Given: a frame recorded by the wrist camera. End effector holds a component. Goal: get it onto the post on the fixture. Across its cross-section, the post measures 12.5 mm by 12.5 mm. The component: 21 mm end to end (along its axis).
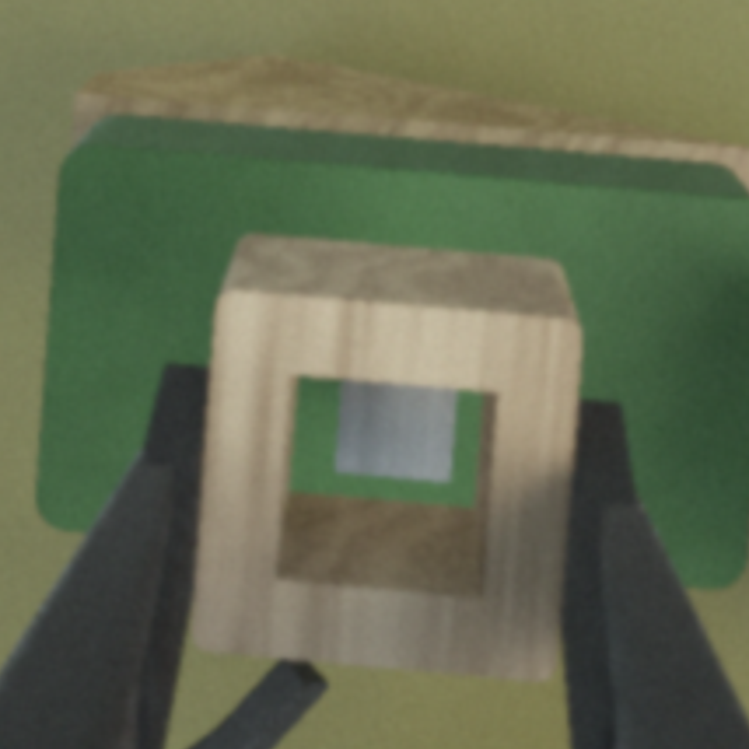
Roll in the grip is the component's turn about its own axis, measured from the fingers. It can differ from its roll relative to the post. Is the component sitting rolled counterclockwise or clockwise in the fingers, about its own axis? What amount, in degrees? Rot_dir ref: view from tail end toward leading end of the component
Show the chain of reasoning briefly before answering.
Across its leading end, its midline runs from (226, 393) to (551, 421)
Square in the fingers, that would run from (226, 393) to (551, 421)
So it's rolled about 0°
So: 0 deg
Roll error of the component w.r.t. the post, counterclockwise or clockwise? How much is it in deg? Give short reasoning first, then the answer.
Across its leading end, its midline runs from (226, 393) to (551, 421)
Matched to the post, that would run from (226, 393) to (551, 421)
So it's rolled about 0°
So: 0 deg
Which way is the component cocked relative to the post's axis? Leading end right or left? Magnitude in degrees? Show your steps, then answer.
Leading end at (388, 407)
20 mm back along its center line: (386, 480)
If it were straight, that would be at (386, 480)
The difference has a component of 0.1 px right
At about 11.49 px/mm, that's 0.1 / 11.49 = 0.0 mm
Its tail end leans asin(0.0 / 20) = 0° that way
So: 0 deg
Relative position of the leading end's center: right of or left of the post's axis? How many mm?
left, 0.9 mm
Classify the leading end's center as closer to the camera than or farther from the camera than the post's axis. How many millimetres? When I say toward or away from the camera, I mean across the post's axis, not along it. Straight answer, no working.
closer, 9.2 mm
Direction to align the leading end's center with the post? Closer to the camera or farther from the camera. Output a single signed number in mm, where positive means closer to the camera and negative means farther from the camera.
-9.2
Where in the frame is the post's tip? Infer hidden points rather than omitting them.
(396, 420)
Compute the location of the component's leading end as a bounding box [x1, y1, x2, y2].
[214, 232, 563, 582]
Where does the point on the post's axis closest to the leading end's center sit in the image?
(395, 501)
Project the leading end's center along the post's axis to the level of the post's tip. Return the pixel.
(390, 336)
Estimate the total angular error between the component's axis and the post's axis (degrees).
0 deg
